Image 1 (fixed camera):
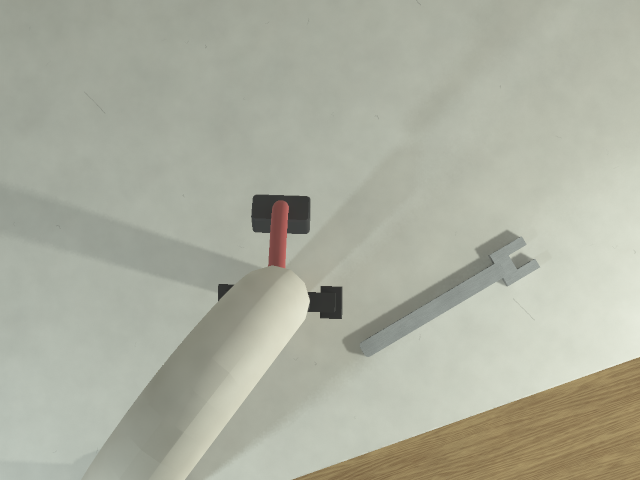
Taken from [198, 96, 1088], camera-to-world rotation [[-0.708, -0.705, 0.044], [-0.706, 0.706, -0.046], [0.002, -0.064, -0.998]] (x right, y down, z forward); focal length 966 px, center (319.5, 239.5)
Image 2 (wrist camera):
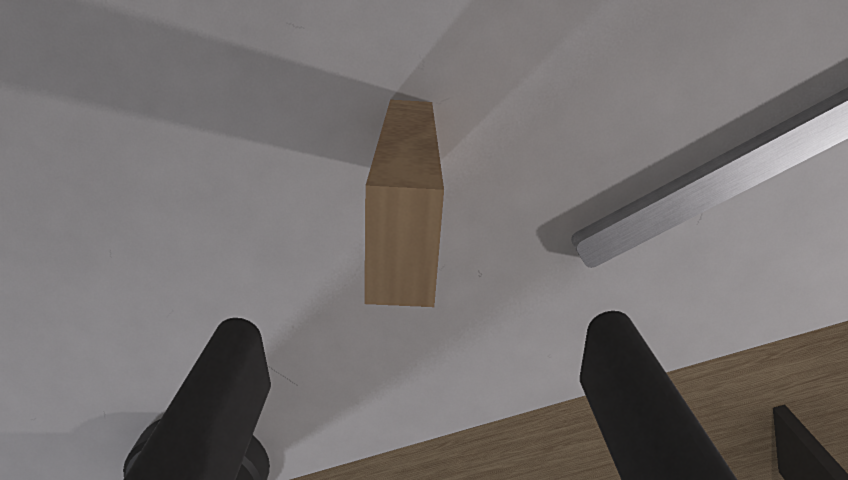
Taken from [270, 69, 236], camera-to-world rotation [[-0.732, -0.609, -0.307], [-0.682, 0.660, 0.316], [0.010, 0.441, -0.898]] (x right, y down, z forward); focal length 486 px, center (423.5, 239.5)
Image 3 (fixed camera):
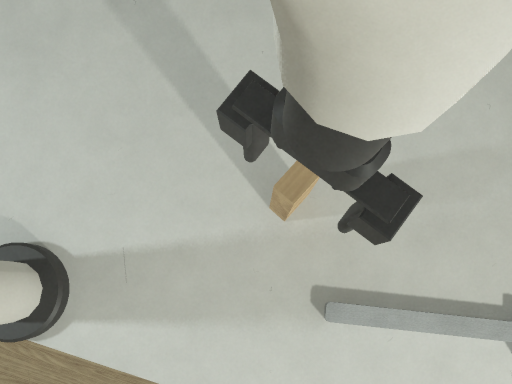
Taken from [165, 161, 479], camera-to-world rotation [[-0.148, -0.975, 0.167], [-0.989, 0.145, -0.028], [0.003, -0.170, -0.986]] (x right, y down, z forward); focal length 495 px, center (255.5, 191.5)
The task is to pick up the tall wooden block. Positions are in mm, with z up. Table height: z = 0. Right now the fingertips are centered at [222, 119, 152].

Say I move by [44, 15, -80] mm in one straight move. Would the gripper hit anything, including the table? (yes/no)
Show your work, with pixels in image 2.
Path of the gripper's tip: [424, 355] to [301, 163]
Height above the table: 152 mm to 72 mm
After 66 mm, a finger hits the tall wooden block at [438, 180].
Answer: yes
